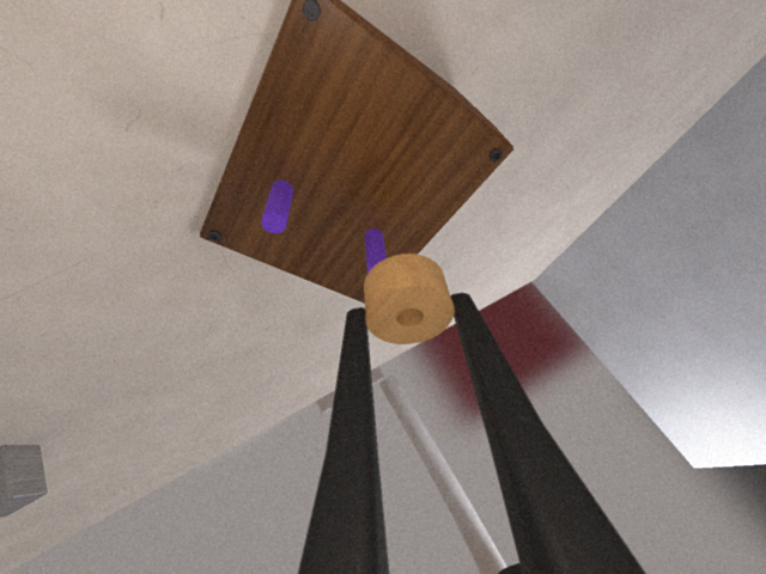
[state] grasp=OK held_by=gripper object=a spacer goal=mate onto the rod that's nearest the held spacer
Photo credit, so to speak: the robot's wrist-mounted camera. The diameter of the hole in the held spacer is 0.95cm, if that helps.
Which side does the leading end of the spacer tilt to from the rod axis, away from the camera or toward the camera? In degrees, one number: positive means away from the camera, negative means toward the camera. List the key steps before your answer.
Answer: Leading end at [404, 284]
10 mm back along its center line: [407, 304]
If it were straight, that would be at [407, 303]
The difference has a component of 0.1 px away from the camera
At about 1.88 px/mm, that's 0.1 / 1.88 = 0.1 mm
Its rear end leans asin(0.1 / 10) = 1° that way, so its leading end points toward the camera
Final answer: -1
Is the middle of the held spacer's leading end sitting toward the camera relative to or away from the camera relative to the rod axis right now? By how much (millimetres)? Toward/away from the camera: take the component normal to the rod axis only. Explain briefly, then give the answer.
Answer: Leading end at [404, 284], rod at [377, 271]
Gap along the axis ≈ 12.5 mm
Pushed straight on, it lands at [400, 263]
Its miss has a component of 4.0 px toward the camera
Scale that way ≈ 1.84 px/mm
Offset = 4.0 / 1.84 = 2.2 mm
Final answer: 2.2 mm toward
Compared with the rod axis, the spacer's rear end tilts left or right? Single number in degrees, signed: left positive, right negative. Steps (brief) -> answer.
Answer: Leading end at [404, 284]
10 mm back along its center line: [407, 304]
If it were straight, that would be at [407, 303]
The difference has a component of 0.1 px left
At about 2.78 px/mm, that's 0.1 / 2.78 = 0.0 mm
Its rear end leans asin(0.0 / 10) = 0° that way
Final answer: 0
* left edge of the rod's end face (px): [367, 272]
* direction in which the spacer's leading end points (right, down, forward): [-0.08, -0.70, 0.71]
